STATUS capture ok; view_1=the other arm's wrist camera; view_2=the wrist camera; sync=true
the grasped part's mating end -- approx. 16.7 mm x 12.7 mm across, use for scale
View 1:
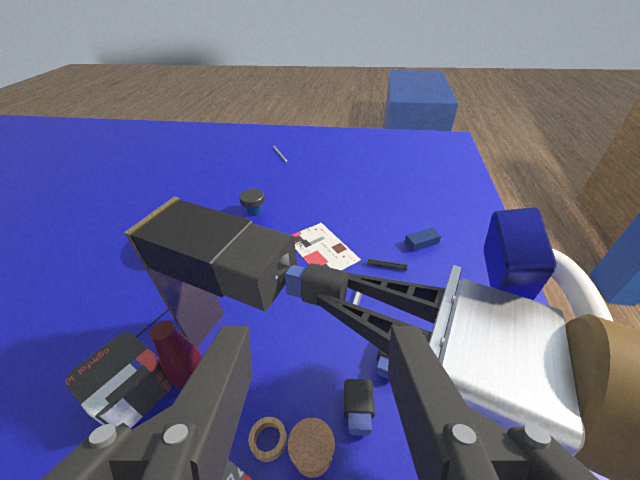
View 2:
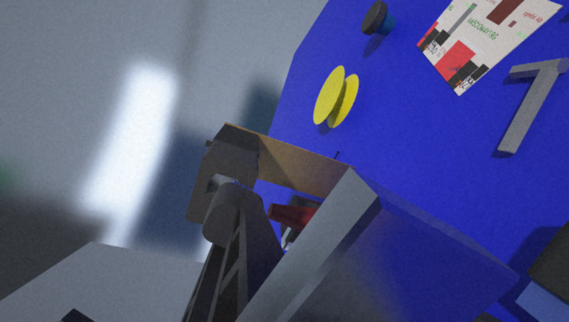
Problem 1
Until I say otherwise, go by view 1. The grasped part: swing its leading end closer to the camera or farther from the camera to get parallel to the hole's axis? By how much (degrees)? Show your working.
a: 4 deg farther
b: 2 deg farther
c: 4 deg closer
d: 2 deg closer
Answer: If it were straight, the grasped part would be seen about 68° from end-on
It's seen about 70° from end-on
Its rear end leans 70 - 68 = 2° farther from the camera, so its leading end points closer to the camera
Answer: b
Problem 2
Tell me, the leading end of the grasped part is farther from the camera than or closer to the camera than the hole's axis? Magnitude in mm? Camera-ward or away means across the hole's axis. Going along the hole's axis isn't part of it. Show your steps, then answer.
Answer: View 1: leading end at (289, 277), hole at (283, 266)
View 2: leading end at (238, 194), hole at (223, 187)
Let g be the gap along the axis, d the offset away from view 1's camera, and s the offset downward in view 1
s ≈ 5.4 mm
In view 1 it looks 5.9 mm out along the axis: 0.91 g + 0.41 d - 0.01 s = 5.9
In view 2 it looks 8.7 mm across the axis (right is positive): 0.81 d + 0.58 s = 8.7
Solving: g = 3.4 mm, d = 6.9 mm
Answer: Farther, 6.9 mm
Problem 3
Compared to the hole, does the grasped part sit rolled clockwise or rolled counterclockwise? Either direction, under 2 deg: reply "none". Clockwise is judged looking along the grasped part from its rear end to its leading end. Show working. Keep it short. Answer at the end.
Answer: Across its leading end, its midline runs from (289, 267) to (290, 288)
Matched to the hole, that would run from (288, 268) to (291, 286)
So it's rolled about 10° clockwise
Answer: Clockwise
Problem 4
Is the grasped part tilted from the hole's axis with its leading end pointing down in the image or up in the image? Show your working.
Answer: Leading end at (289, 277)
30 mm back along its center line: (334, 289)
If it were straight, that would be at (333, 292)
The difference has a component of 3.7 px up in the image
At about 1.66 px/mm, that's 3.7 / 1.66 = 2.2 mm
Its rear end leans asin(2.2 / 30) = 4° that way, so its leading end points down in the image
Answer: Down
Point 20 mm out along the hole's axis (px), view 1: (312, 276)
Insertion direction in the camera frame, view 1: [-0.91, -0.26, 0.33]
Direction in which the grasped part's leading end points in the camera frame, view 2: [-0.16, -0.23, 0.96]
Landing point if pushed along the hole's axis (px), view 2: (238, 191)
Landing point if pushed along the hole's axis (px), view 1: (285, 276)
